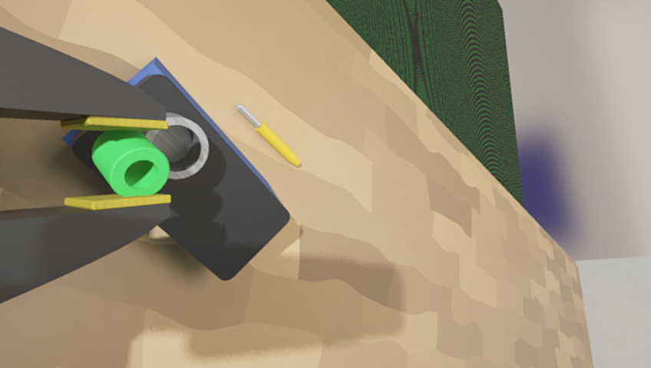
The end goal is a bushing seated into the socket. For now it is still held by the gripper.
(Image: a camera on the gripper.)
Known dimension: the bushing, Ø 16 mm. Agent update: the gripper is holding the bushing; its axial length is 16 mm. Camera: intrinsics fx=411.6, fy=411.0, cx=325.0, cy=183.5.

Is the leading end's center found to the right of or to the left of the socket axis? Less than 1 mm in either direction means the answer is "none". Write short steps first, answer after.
Leading end at [121, 151], socket at [176, 148]
Gap along the axis ≈ 13.7 mm
Pushed straight in, it lands at [119, 144]
Its miss has a component of 56.7 px to the left
Scale that way ≈ 3.2 px/mm
Offset = 56.7 / 3.2 = 17.7 mm
Answer: left
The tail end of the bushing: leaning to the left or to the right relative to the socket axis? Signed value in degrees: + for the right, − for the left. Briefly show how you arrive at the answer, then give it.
Leading end at [121, 151]
10 mm back along its center line: [133, 165]
If it were straight, that would be at [123, 157]
The difference has a component of 9.3 px to the right
At about 3.93 px/mm, that's 9.3 / 3.93 = 2.4 mm
Its tail end leans asin(2.4 / 10) = 14° that way, so its leading end points to the left
Answer: 14
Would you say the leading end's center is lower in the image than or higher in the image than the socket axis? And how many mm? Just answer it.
higher, 2.7 mm
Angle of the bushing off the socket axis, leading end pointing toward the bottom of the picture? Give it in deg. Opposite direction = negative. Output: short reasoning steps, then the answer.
Leading end at [121, 151]
10 mm back along its center line: [133, 165]
If it were straight, that would be at [123, 157]
The difference has a component of 9.8 px toward the bottom of the picture
At about 3.51 px/mm, that's 9.8 / 3.51 = 2.8 mm
Its tail end leans asin(2.8 / 10) = 16° that way, so its leading end points toward the top of the picture
Answer: -16
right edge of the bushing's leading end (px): [148, 146]
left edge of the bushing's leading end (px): [92, 156]
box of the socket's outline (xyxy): [151, 124, 201, 171]
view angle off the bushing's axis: 30 deg
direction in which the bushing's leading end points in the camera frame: [-0.65, -0.45, 0.61]
